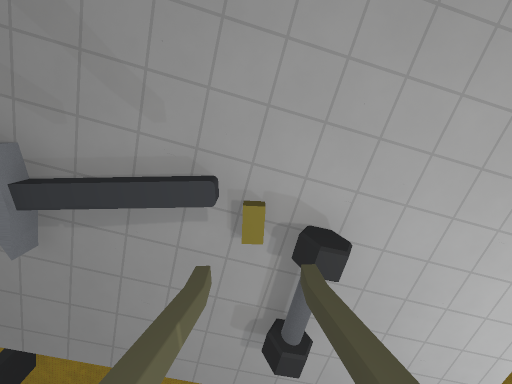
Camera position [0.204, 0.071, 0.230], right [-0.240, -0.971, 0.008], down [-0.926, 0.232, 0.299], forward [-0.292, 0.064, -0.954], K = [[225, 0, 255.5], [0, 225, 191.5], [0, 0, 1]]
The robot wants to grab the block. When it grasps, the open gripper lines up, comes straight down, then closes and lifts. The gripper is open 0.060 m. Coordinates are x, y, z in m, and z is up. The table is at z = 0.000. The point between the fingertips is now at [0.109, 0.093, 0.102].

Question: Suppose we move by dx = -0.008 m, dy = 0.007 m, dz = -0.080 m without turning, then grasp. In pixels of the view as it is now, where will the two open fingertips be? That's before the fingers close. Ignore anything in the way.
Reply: [221, 232] and [280, 231]

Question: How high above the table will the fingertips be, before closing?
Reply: 0.022 m

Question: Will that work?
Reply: No.

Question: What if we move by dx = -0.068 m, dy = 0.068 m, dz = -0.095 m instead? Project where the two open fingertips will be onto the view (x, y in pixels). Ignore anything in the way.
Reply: [187, 281] and [238, 280]

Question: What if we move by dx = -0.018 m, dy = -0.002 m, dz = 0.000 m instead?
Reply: [221, 295] and [307, 293]

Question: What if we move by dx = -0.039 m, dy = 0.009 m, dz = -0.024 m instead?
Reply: [220, 297] and [292, 296]

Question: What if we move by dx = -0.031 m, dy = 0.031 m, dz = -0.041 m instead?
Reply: [195, 280] and [263, 279]

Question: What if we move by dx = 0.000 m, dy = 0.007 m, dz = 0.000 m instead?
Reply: [200, 277] and [289, 275]

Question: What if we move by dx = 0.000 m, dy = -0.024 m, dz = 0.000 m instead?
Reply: [246, 267] and [336, 266]

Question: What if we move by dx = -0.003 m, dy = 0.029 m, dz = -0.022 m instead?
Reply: [181, 266] and [258, 265]

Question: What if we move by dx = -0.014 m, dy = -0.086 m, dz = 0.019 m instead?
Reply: [353, 285] and [456, 284]
